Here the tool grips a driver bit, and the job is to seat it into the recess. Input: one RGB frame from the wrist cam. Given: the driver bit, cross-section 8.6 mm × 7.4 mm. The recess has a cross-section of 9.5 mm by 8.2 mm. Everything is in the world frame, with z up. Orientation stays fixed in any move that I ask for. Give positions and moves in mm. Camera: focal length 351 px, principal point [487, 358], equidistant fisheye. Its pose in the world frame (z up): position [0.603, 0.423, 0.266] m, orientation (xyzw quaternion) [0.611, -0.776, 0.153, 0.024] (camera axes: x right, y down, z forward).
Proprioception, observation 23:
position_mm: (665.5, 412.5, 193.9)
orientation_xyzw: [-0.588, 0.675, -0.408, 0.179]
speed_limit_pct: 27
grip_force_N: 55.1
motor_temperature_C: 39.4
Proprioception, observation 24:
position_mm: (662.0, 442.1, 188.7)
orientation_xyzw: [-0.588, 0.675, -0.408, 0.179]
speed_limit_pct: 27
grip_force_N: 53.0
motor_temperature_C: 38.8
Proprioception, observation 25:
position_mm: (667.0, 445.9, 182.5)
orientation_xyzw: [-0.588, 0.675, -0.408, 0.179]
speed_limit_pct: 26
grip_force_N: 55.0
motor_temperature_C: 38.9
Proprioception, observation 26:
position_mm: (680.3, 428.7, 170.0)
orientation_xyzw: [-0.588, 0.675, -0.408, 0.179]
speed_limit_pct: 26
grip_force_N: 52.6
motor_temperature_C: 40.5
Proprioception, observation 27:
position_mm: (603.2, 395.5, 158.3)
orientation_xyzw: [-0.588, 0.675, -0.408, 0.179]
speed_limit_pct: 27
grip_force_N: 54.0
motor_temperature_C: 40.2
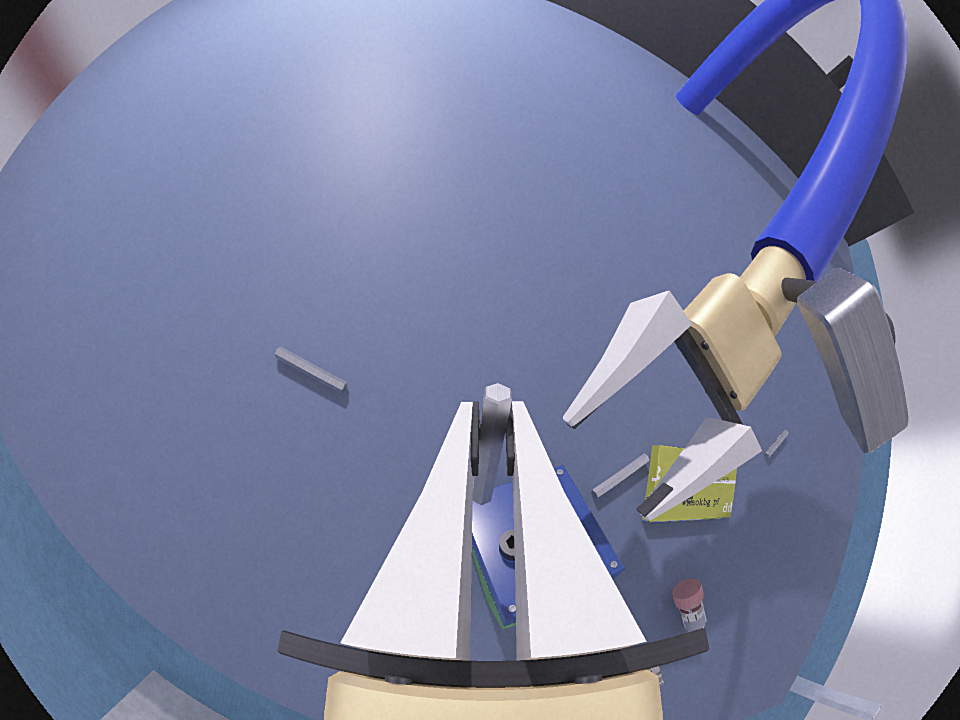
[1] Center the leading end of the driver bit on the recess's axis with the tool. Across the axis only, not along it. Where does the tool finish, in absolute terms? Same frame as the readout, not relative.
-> (602.1, 377.4, 159.2)
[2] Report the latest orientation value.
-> [-0.588, 0.675, -0.408, 0.179]
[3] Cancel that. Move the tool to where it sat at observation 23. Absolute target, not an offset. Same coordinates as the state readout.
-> (665.5, 412.5, 193.9)
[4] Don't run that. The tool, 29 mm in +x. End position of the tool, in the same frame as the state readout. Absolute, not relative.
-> (632.2, 395.5, 158.3)
